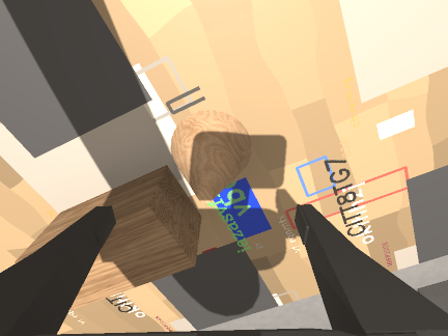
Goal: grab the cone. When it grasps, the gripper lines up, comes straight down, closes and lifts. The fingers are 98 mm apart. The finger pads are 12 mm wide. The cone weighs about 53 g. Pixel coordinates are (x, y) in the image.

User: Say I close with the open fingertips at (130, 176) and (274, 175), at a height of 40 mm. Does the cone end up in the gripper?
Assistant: Yes.
